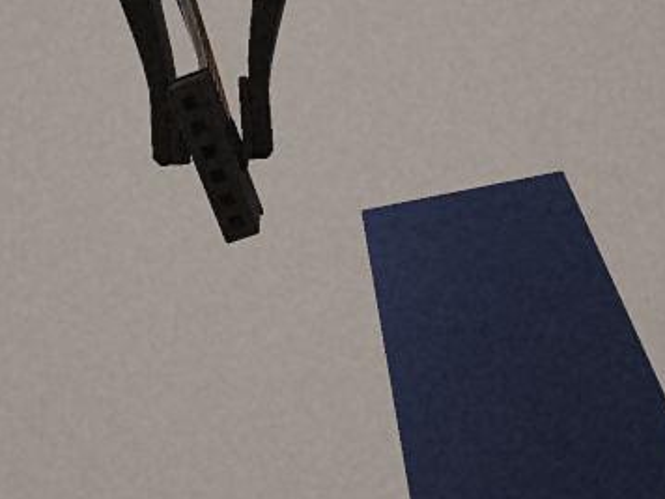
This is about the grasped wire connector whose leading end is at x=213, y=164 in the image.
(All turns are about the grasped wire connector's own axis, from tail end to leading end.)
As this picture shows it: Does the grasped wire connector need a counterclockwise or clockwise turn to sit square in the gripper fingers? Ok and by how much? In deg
Clockwise, 14.9°
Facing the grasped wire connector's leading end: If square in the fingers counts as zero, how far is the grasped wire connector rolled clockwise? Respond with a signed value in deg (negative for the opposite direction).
-14.9
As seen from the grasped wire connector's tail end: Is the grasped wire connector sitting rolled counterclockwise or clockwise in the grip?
Clockwise
